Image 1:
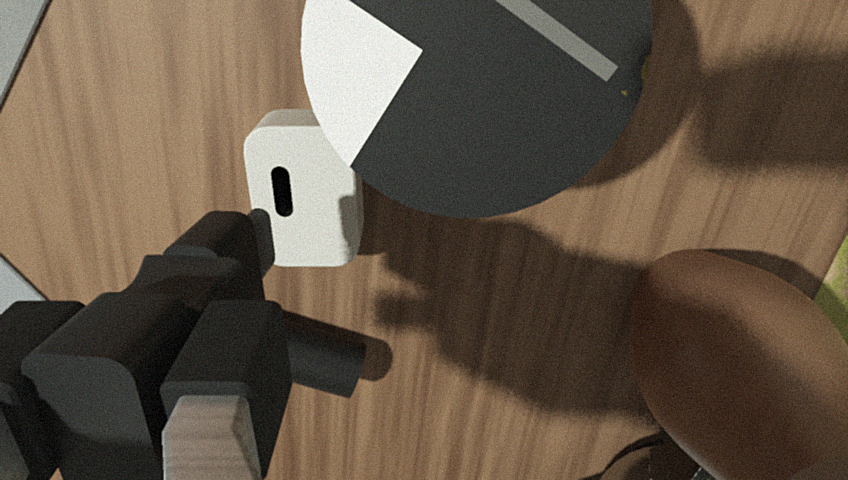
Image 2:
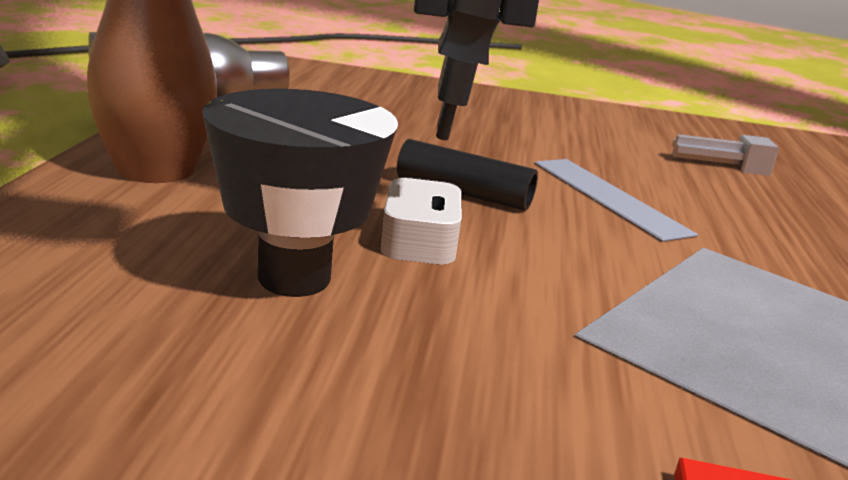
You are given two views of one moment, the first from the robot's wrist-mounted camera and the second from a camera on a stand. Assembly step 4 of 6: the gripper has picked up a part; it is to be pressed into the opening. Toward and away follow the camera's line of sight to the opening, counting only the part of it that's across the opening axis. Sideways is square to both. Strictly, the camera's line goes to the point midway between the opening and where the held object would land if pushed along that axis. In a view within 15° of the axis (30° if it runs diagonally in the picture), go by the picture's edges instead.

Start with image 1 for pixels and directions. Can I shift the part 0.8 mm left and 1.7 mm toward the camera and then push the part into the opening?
No. That move goes the wrong way. Swing the part's tail end 7° right, pivoting on its tip. Shift the part 0.8 mm left and 1.7 mm away from the camera. Then slide it straight in.
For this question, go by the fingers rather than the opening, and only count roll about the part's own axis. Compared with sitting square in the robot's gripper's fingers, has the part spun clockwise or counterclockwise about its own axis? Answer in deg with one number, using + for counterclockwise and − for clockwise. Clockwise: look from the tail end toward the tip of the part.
1
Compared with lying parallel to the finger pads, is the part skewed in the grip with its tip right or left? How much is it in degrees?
Right, 7°
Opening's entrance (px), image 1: [282, 192]
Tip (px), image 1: [263, 236]
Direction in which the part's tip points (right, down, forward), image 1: [0.11, -0.43, 0.90]
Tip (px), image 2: [442, 133]
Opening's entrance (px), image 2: [438, 203]
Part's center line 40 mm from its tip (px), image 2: [473, 8]
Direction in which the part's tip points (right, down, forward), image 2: [-0.22, 0.86, 0.45]
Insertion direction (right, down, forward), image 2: [-0.11, 0.90, 0.42]
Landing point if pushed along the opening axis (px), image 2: [433, 203]
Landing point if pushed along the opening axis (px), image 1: [288, 188]
